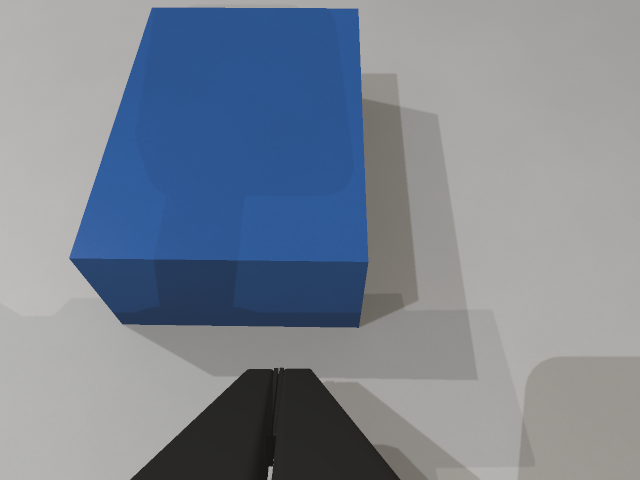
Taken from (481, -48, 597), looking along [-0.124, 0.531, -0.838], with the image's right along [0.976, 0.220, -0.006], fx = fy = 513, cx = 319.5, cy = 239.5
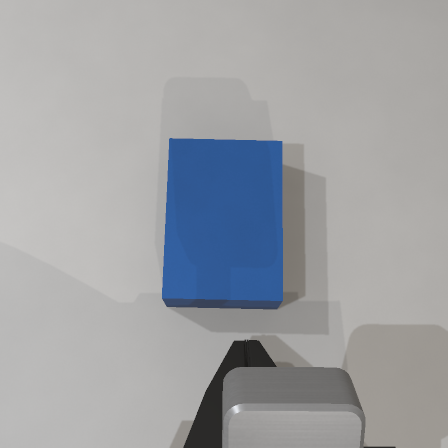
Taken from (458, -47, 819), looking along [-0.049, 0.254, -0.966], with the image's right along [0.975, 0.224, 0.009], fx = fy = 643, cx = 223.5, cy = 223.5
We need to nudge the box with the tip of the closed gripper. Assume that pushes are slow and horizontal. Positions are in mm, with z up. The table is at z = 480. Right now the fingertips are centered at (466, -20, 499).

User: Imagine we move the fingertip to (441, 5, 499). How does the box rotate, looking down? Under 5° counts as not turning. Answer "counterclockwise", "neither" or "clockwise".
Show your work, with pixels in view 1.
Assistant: The push goes from (279, 382) to (204, 253).
In view 1, it goes mostly up.
The center of mass is at (248, 156). Projected to the push's height, it's at (246, 147).
The push's line passes left of the center of mass.
Pushing up, left of the center of mass, turns it clockwise.
Answer: clockwise

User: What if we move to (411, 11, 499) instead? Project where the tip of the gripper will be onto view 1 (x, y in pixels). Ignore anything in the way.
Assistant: (92, 206)

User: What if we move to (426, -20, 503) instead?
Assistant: (83, 332)

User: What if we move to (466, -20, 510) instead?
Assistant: (274, 365)

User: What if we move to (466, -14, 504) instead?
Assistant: (285, 346)

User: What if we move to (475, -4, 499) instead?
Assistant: (345, 321)
